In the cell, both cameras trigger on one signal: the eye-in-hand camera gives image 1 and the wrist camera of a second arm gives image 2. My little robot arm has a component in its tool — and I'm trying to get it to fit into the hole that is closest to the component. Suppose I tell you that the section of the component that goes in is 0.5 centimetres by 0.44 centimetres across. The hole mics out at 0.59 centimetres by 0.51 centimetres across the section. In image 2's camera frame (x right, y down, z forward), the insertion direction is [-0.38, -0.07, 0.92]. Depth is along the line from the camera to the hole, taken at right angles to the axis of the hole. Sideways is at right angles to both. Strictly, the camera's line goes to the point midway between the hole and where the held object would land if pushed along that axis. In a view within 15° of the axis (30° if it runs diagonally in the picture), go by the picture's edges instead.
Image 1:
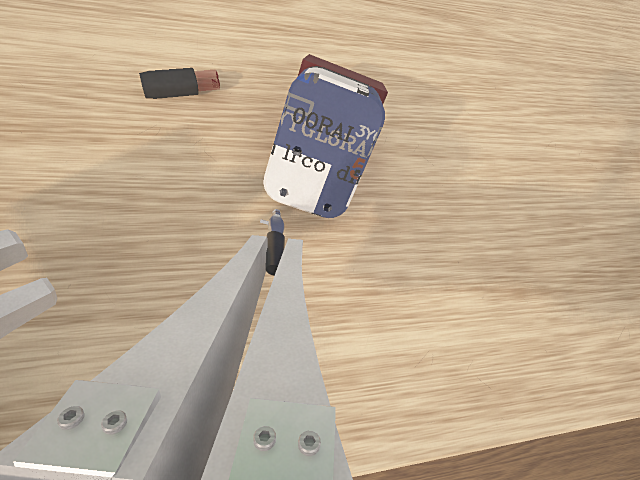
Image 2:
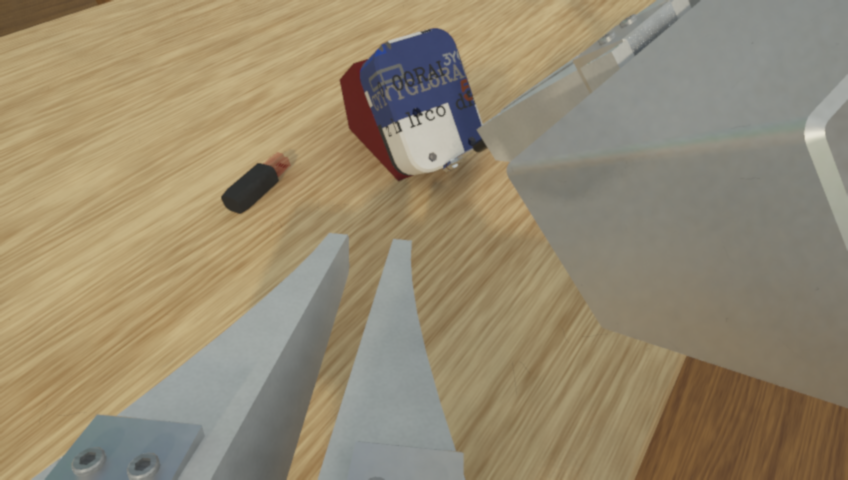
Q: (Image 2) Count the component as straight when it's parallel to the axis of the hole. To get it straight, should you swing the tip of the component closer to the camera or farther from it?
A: farther
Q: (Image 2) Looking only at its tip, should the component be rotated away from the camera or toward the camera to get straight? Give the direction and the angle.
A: Away from the camera, 5°
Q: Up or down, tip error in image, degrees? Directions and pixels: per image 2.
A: Down 11°
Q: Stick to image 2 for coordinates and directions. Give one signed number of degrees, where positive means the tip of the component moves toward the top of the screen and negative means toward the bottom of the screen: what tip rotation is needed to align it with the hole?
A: 11
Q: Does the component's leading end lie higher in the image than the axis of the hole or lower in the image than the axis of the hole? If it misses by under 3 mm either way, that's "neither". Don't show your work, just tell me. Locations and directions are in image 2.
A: Lower
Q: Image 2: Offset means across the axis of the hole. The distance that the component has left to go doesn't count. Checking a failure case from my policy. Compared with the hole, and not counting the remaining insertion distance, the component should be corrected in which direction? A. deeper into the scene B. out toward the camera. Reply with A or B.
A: B
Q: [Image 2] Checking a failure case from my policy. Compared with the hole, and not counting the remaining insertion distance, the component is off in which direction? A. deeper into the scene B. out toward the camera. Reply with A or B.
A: A
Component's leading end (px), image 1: (276,212)
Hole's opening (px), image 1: (283,192)
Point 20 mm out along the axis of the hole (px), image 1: (278,207)
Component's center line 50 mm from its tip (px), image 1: (275,247)
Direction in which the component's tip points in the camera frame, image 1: [-0.10, -0.38, 0.92]
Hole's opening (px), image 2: (432,157)
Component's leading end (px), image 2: (446,168)
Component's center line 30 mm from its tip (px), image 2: (473,150)
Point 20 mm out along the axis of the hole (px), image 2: (447,153)
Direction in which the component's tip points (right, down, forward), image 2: [-0.40, 0.15, 0.90]
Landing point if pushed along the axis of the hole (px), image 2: (437,169)
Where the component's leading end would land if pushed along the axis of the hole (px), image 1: (280,203)
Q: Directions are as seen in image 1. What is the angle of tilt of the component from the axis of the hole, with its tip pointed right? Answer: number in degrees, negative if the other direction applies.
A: -6
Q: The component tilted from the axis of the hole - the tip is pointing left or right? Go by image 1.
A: Left
